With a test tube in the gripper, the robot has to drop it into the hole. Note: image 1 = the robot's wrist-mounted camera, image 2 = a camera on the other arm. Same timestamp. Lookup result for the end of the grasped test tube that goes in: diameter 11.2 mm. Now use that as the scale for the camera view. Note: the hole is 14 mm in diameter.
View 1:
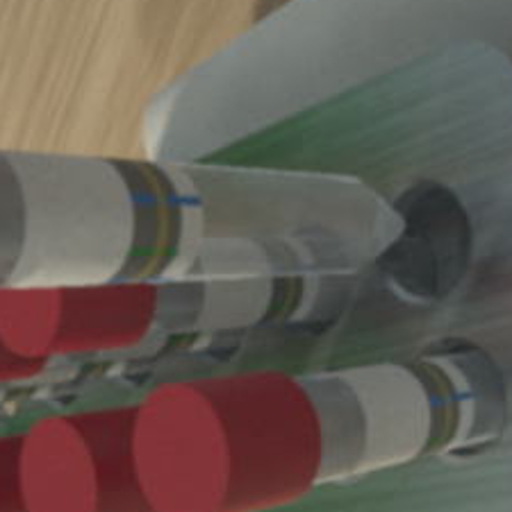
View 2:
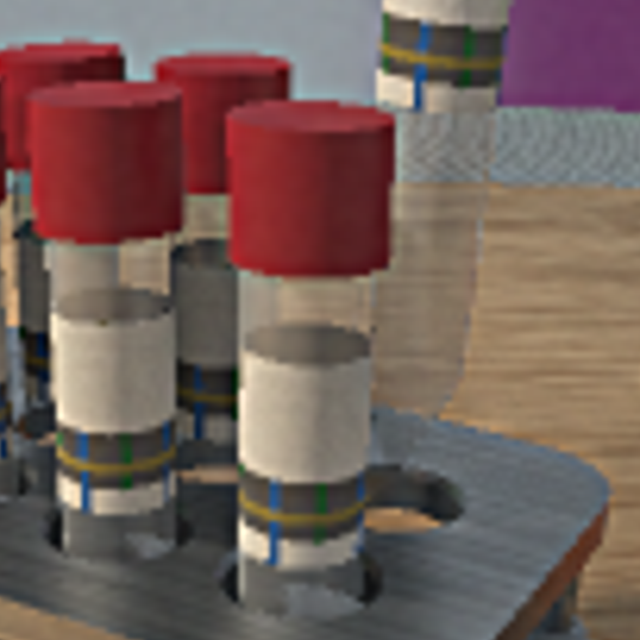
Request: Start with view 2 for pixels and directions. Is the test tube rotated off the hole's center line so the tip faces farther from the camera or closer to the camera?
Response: farther
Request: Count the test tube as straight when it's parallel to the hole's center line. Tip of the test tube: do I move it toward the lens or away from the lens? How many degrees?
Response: Toward the lens, 2°
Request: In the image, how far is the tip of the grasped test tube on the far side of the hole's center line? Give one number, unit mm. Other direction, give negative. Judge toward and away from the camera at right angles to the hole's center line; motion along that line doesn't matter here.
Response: +2.3
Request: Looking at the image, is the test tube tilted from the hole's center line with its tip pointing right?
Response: no
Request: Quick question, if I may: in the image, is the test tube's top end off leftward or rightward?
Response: It is off 3° rightward.
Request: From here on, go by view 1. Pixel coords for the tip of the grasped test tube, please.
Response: (395, 225)
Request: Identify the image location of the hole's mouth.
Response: (420, 241)
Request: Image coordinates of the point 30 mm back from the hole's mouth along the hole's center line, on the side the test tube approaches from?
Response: (238, 243)
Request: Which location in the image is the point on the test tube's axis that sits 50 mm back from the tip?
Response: (48, 219)
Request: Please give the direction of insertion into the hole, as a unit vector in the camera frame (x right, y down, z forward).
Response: [0.61, -0.07, 0.79]
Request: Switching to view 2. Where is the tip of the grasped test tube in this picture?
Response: (395, 457)
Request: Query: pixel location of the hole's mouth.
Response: (392, 496)
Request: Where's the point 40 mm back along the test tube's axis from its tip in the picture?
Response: (439, 74)
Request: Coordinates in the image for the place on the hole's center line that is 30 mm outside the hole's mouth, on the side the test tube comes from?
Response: (408, 211)
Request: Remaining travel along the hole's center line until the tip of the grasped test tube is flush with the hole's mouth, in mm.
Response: 3.3 mm
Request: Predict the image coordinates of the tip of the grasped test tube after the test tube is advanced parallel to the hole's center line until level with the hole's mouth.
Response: (393, 486)
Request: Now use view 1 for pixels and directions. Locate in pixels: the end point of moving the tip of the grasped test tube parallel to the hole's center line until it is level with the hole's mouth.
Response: (412, 225)
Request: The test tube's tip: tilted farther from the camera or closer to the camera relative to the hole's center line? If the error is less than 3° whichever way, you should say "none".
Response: farther
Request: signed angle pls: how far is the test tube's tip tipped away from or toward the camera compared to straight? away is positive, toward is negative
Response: +4°
